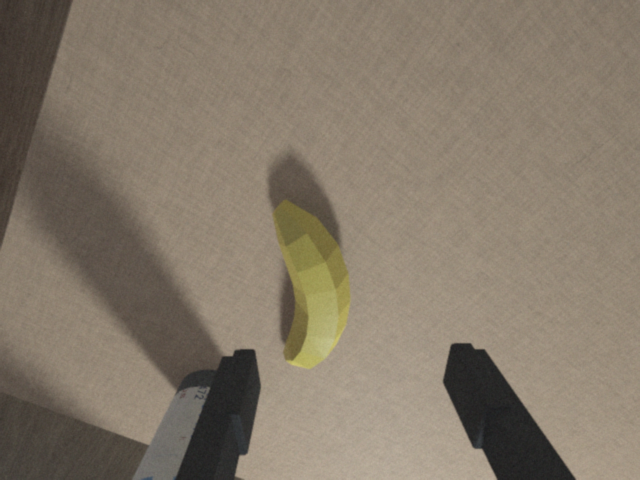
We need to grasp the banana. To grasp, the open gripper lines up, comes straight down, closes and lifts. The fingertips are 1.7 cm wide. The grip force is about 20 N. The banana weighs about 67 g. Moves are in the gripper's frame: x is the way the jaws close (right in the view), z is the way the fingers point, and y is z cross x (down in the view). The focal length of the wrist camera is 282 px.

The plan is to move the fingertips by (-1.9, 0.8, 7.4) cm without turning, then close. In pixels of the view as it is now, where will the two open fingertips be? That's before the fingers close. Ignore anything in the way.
(251, 277) and (361, 274)

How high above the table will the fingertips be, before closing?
1.1 cm

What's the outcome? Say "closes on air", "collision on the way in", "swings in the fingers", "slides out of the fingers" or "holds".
holds
